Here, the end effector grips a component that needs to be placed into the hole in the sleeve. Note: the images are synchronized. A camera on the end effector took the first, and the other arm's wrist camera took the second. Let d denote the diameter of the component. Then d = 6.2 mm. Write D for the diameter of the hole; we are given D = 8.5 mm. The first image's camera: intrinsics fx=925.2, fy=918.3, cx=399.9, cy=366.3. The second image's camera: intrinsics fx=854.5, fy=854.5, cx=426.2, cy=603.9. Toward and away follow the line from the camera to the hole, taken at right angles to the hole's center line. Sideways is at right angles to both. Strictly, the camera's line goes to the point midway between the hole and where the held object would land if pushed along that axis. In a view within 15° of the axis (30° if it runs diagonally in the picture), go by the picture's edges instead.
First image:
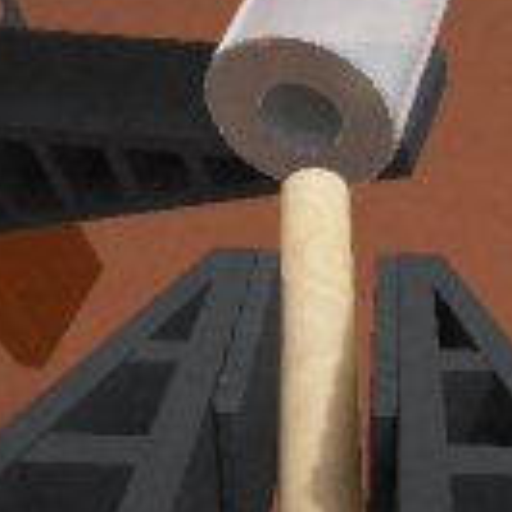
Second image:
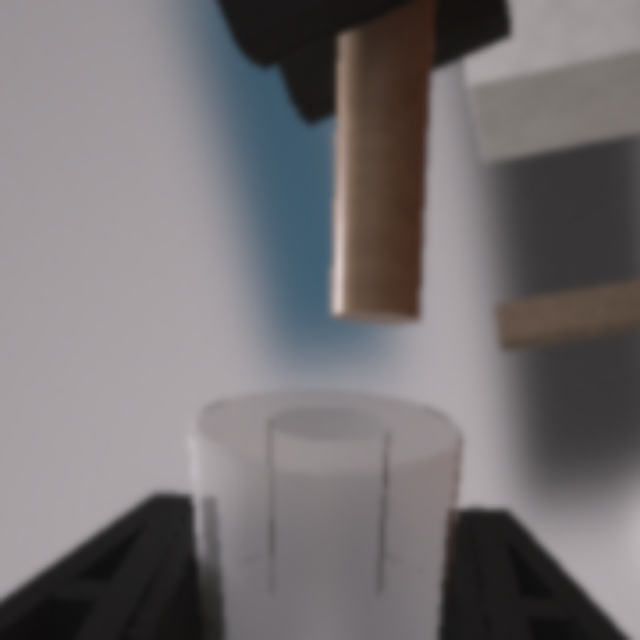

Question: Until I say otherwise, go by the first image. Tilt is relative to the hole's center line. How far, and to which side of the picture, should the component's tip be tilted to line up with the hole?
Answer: 15° to the right

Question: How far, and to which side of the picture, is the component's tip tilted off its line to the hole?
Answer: 15° to the left

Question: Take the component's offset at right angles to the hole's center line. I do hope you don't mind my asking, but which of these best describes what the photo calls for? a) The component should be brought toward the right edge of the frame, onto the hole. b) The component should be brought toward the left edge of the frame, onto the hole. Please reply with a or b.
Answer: b

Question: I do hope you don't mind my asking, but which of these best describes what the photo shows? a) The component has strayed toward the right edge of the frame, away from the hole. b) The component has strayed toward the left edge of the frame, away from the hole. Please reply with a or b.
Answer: a

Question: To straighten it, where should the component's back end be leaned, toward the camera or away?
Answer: It should be leaned away from the camera.

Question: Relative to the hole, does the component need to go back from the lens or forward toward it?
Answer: Forward toward the lens, 1.3 mm.

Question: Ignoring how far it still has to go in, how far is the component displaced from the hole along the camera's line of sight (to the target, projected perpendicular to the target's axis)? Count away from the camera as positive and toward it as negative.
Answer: +1.3 mm

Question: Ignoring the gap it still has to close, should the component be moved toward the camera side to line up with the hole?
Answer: Yes
